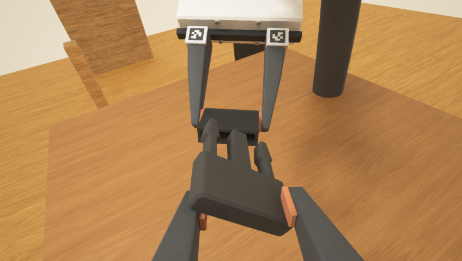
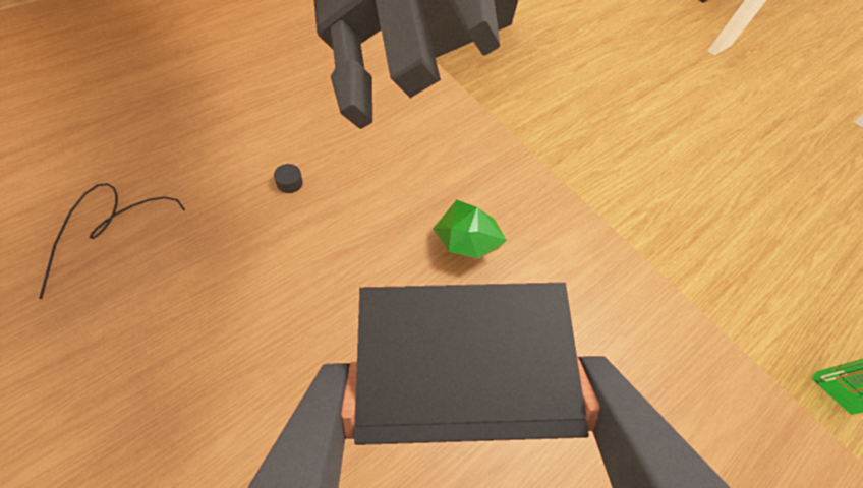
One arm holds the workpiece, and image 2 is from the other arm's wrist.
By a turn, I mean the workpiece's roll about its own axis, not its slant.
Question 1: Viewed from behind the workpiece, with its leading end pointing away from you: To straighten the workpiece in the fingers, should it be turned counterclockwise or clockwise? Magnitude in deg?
31.3° counterclockwise

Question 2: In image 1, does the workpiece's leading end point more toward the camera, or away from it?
away

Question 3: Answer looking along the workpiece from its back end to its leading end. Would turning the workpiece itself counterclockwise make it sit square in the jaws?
yes

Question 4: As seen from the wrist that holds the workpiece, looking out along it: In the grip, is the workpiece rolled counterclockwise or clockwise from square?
clockwise
